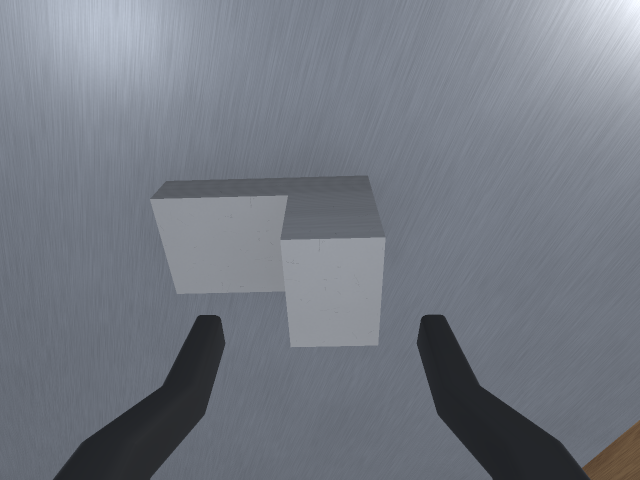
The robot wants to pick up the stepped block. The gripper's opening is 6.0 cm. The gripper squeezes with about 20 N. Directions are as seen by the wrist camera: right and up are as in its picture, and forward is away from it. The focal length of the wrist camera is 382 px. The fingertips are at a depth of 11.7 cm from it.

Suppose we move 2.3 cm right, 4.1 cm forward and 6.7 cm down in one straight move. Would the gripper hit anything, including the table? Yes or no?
No

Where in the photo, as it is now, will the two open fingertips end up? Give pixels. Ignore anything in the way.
(304, 470) and (449, 470)

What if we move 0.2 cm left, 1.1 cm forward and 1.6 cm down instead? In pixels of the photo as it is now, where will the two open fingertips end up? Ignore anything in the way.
(224, 372) and (403, 372)

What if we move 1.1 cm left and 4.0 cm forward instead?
(221, 308) and (366, 307)

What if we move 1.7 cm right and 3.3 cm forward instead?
(288, 311) and (441, 311)

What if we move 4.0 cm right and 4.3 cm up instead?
(353, 192) and (548, 192)

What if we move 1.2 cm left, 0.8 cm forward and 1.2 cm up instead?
(193, 288) and (376, 287)

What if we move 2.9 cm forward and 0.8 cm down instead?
(242, 335) and (399, 334)

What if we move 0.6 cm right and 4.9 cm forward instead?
(265, 304) and (403, 304)
